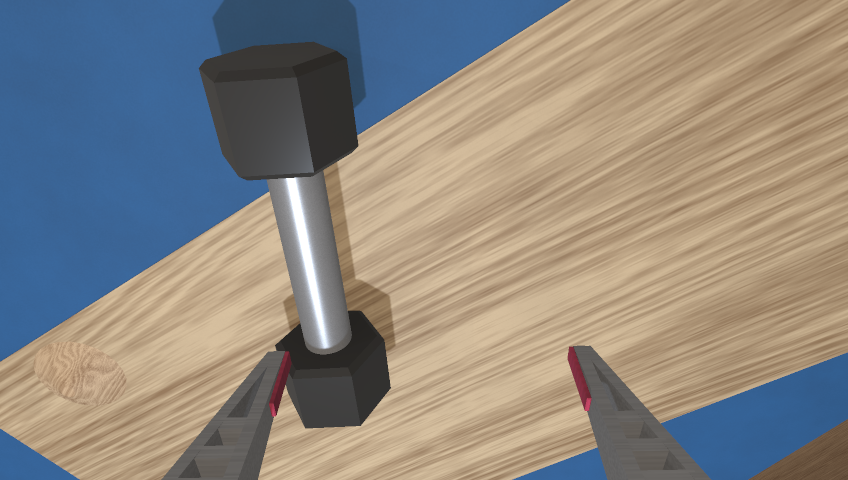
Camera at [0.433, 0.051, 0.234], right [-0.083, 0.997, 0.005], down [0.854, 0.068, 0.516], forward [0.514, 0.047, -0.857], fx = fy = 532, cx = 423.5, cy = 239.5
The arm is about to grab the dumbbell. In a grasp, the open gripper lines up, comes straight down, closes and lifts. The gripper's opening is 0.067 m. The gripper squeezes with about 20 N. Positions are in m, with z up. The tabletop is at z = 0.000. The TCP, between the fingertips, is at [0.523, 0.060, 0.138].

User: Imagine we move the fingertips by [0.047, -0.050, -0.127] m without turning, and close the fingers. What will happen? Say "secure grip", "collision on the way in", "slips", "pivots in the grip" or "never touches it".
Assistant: secure grip

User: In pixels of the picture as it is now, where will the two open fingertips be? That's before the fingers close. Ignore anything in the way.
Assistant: [246, 239] and [383, 236]

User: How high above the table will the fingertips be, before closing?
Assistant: 0.011 m

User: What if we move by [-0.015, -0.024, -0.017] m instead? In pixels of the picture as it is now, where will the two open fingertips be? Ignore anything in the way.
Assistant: [206, 260] and [470, 255]

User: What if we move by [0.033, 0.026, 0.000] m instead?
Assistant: [389, 451] and [632, 447]

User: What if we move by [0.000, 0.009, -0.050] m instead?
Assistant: [349, 249] and [557, 245]

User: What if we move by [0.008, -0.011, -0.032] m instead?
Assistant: [277, 298] and [501, 294]

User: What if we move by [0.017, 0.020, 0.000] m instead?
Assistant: [373, 410] and [631, 405]

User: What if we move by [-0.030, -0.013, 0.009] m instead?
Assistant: [207, 272] and [547, 266]

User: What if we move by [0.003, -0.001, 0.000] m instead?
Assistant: [286, 365] and [561, 360]

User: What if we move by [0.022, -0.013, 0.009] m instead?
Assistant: [234, 443] and [504, 439]
